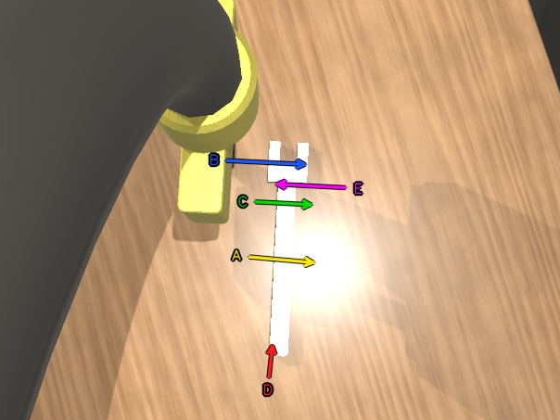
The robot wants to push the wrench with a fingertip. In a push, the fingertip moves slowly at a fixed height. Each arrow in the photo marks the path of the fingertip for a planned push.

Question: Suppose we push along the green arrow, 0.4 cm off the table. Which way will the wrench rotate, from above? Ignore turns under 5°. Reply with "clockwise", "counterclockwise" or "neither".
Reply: clockwise
